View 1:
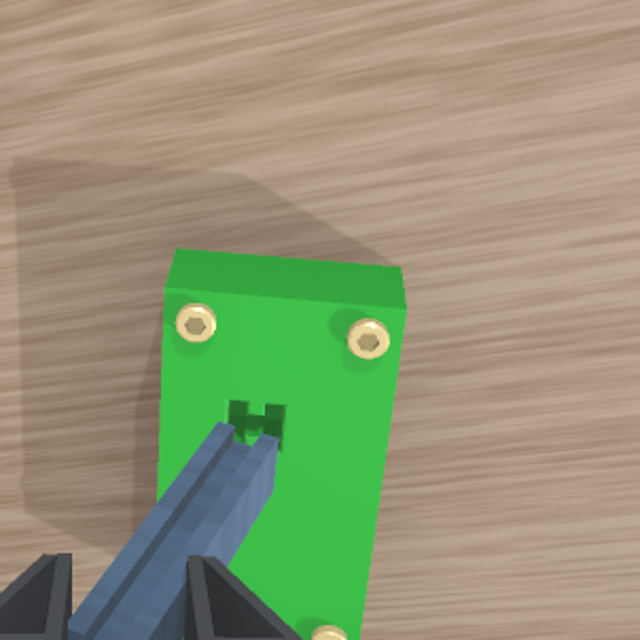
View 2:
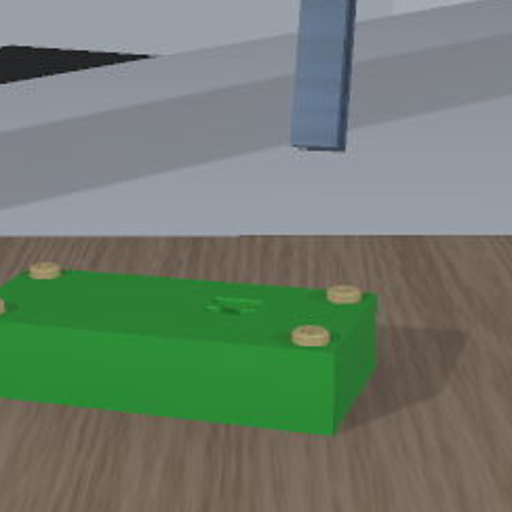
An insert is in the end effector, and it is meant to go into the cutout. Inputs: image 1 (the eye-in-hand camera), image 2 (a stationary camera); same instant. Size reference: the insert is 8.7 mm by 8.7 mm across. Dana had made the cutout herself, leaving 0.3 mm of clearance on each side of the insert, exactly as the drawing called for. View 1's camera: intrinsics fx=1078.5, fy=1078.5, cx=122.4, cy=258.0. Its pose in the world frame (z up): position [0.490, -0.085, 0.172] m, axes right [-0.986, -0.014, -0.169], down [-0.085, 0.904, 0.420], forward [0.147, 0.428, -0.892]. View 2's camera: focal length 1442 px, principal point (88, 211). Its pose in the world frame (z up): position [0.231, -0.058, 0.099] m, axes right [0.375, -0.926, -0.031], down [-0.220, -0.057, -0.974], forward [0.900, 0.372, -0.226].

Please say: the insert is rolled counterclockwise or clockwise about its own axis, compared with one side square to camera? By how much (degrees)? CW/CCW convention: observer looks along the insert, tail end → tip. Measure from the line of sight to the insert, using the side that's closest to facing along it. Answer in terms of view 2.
clockwise, 13°

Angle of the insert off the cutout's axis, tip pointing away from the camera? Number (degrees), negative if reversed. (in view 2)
-16

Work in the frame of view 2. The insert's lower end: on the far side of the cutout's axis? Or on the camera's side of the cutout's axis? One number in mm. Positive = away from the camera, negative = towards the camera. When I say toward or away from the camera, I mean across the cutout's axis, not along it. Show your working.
View 2: tip at (317, 148), cutout at (232, 306)
View 1: tip at (246, 455), cutout at (254, 427)
Let g be the gap along the axis, d the offset away from view 2's camera, and s the offset to the right in view 2
s ≈ 16.3 mm
In view 2 it looks 29.5 mm out along the axis: 0.96 g + 0.29 d - 0.01 s = 29.5
In view 1 it looks -0.7 mm across the axis (right is positive): -0.96 d - 0.28 s = -0.7
Solving: g = 32.1 mm, d = -4.0 mm
Final answer: -4.0

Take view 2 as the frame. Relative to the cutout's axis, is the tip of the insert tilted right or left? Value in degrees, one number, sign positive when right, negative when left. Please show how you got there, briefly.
Tip at (317, 148)
20 mm back along its center line: (325, 43)
If it were straight, that would be at (318, 42)
The difference has a component of 8.3 px right
At about 5.44 px/mm, that's 8.3 / 5.44 = 1.5 mm
Its tail end leans asin(1.5 / 20) = 4° that way, so its tip points left
Final answer: -4

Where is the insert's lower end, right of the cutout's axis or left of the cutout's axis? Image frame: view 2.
right

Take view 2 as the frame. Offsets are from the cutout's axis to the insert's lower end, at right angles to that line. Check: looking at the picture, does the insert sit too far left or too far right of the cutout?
Too far right

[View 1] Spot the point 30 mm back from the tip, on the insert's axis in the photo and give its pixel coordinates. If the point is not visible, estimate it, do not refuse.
(153, 592)

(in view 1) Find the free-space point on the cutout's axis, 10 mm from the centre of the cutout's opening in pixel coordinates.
(250, 461)

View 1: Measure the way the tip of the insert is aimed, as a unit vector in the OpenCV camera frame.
[0.45, -0.38, 0.81]

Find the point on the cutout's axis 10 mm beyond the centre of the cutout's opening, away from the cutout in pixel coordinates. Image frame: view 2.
(232, 257)

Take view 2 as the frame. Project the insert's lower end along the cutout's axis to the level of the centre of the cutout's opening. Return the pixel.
(316, 312)

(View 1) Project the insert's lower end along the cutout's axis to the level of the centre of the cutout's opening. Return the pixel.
(259, 341)
